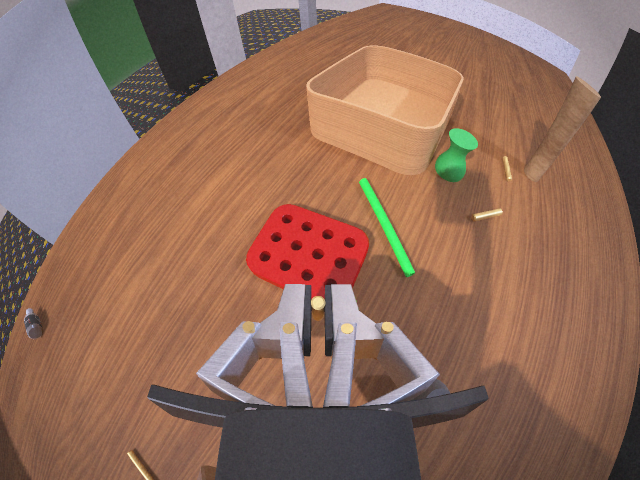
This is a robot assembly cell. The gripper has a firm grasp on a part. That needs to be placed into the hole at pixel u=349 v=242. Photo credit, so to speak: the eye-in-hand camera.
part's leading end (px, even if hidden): [318, 315]
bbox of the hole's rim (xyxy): [343, 237, 355, 247]
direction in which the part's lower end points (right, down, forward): [-0.01, 0.46, 0.89]
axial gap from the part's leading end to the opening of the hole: 13 mm
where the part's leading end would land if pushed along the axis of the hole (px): [319, 319]
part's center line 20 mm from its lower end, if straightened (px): [315, 307]
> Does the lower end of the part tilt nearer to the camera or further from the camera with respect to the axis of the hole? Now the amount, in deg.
further, 1 deg
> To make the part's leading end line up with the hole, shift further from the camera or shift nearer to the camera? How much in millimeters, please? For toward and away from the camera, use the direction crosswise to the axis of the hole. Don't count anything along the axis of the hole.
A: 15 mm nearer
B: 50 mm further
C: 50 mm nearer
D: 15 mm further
B
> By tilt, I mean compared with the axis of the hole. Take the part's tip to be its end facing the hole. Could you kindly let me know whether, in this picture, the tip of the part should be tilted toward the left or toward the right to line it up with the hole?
The tip should be tilted toward the right.
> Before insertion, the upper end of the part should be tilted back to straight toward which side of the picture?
Left
